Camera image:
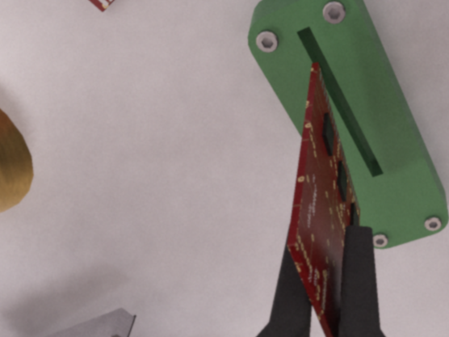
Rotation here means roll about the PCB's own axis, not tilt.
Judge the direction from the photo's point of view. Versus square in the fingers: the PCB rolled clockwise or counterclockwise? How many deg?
counterclockwise, 17°

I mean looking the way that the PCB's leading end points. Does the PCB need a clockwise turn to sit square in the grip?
yes

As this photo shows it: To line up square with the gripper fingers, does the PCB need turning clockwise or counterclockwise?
clockwise
